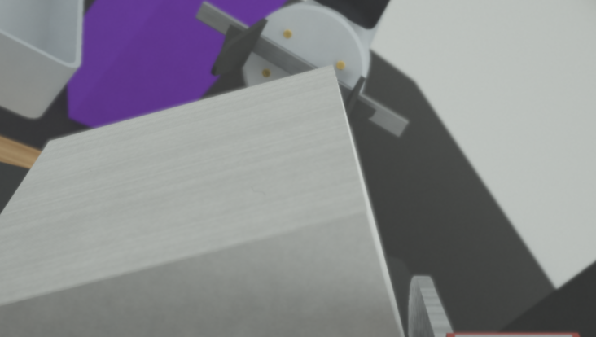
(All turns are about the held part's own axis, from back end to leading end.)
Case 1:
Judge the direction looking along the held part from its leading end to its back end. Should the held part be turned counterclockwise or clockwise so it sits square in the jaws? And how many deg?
14.7° counterclockwise
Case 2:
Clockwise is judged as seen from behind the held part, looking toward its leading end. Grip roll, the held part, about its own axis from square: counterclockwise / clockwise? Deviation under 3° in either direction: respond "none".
counterclockwise
